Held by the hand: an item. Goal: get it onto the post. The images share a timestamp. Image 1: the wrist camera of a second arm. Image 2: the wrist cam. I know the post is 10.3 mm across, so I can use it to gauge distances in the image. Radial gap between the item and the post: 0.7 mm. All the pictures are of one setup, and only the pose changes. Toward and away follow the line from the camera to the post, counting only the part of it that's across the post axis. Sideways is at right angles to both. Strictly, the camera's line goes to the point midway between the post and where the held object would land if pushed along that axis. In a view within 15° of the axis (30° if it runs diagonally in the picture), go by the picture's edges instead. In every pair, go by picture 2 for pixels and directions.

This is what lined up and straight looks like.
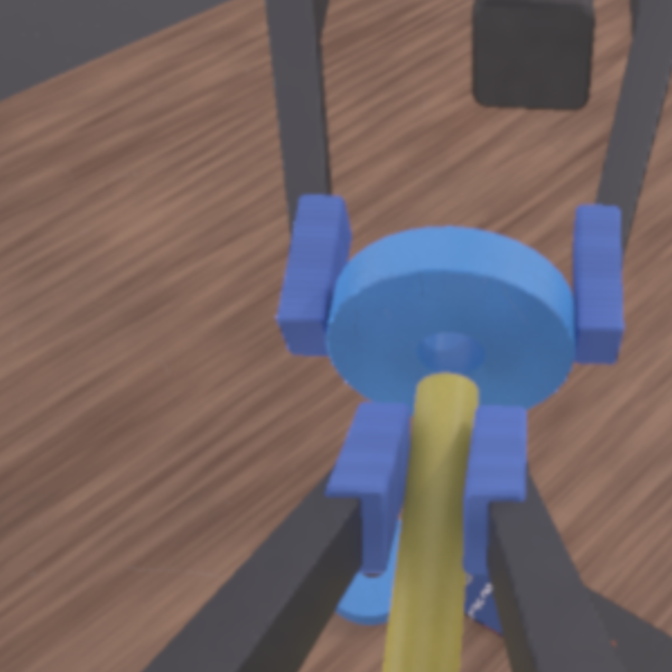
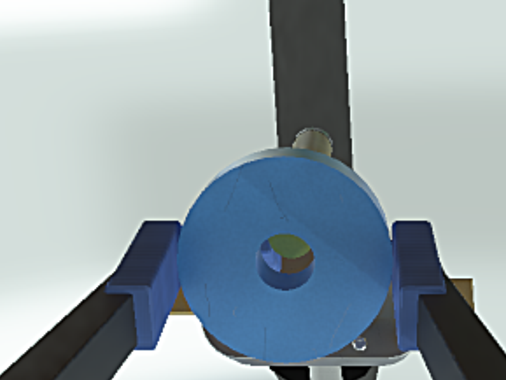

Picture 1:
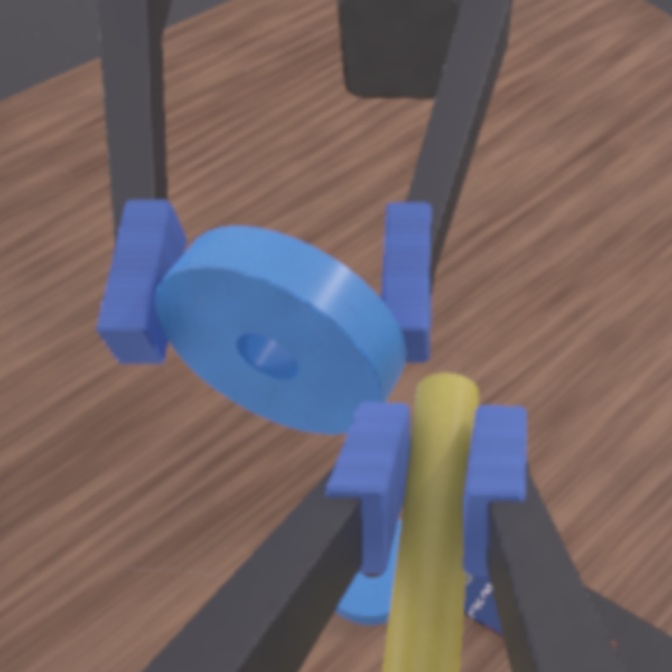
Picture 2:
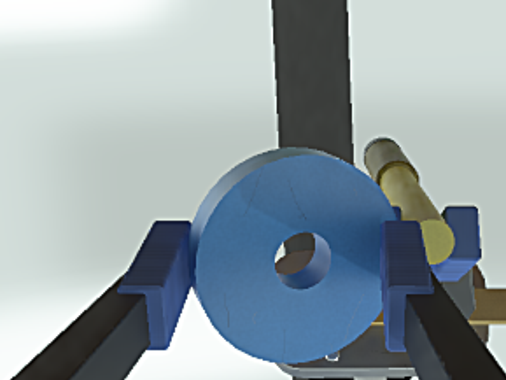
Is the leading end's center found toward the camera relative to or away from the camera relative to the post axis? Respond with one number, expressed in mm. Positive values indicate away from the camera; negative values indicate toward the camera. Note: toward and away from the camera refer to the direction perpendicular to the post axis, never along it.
-8.9

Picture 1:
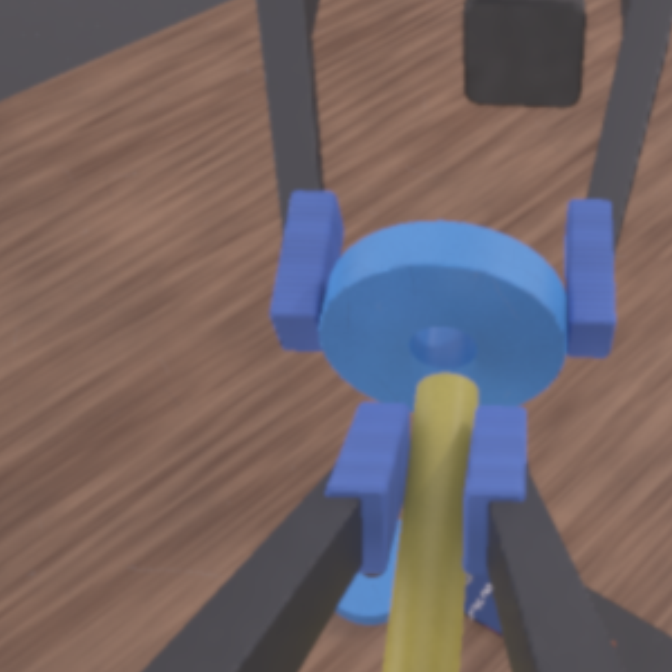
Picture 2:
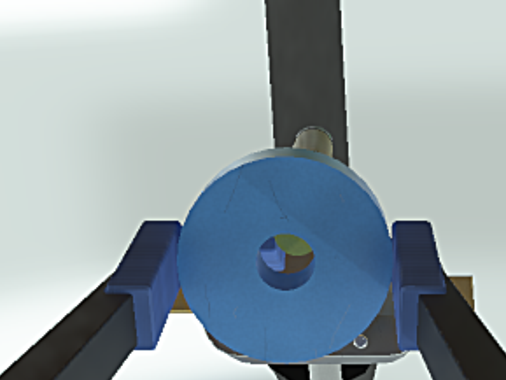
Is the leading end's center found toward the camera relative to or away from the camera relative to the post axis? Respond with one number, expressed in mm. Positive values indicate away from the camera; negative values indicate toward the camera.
0.5

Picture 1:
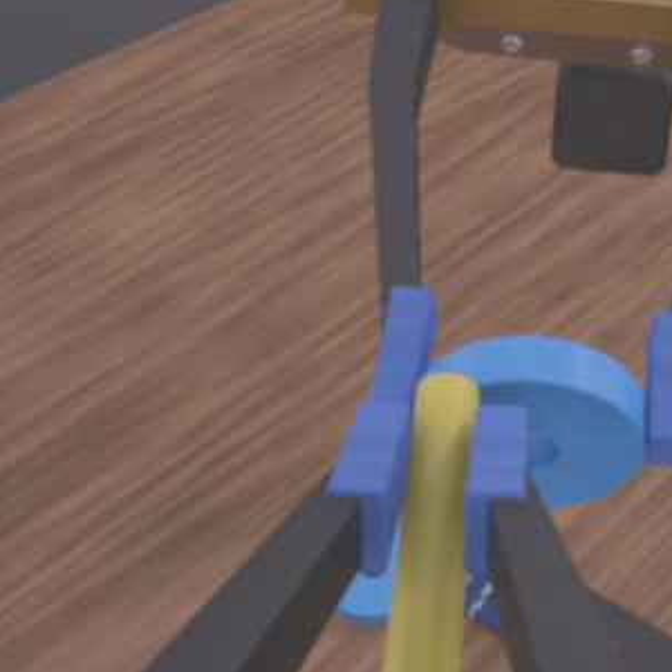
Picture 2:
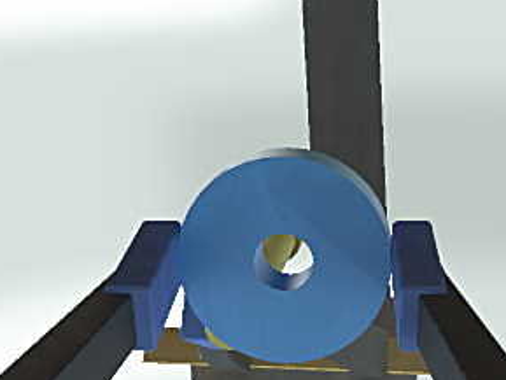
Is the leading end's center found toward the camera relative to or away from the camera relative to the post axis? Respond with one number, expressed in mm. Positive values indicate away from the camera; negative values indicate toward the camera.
-23.1

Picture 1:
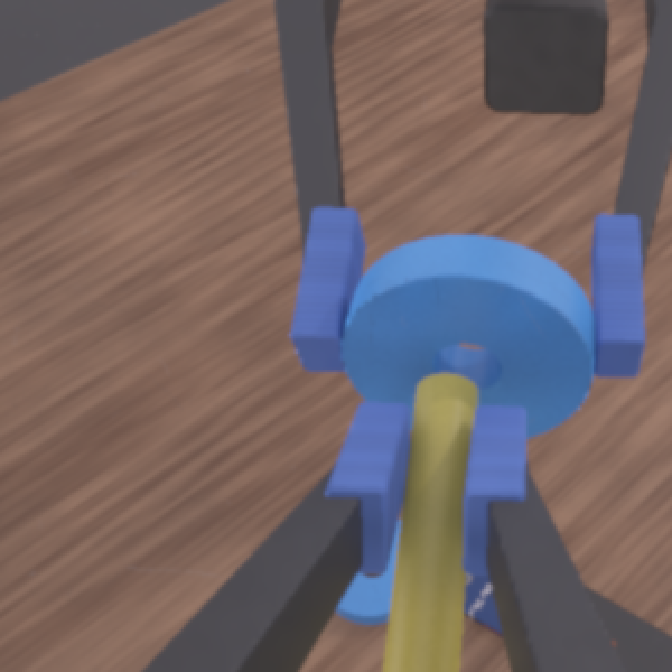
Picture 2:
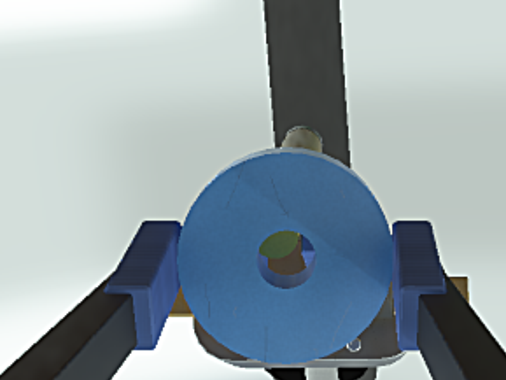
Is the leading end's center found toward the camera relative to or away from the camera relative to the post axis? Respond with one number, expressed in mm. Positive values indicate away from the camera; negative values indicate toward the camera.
0.6

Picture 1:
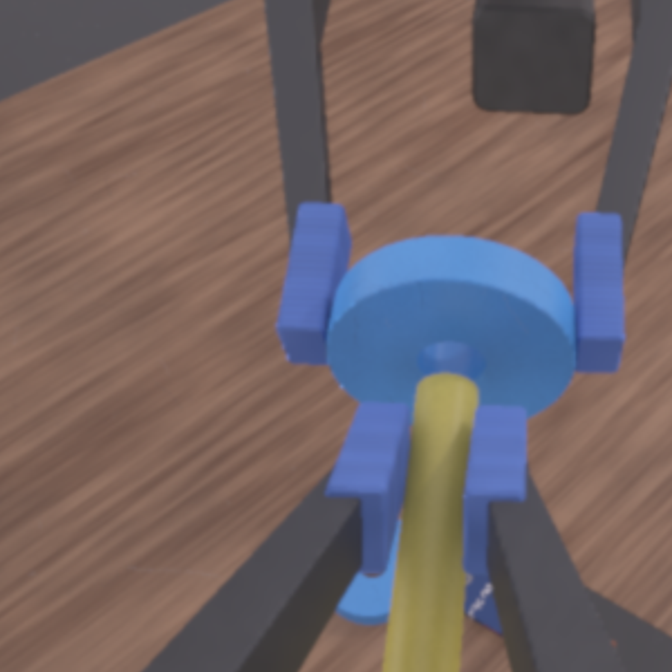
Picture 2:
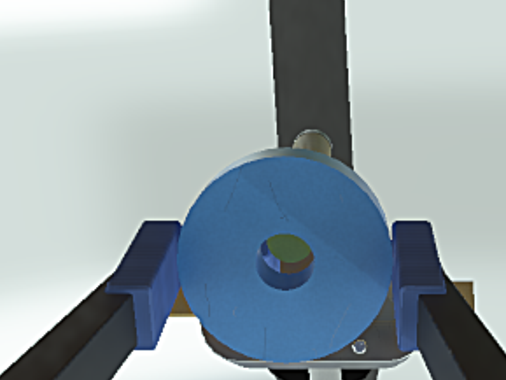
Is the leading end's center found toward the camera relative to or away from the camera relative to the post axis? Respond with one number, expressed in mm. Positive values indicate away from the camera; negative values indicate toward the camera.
-0.5
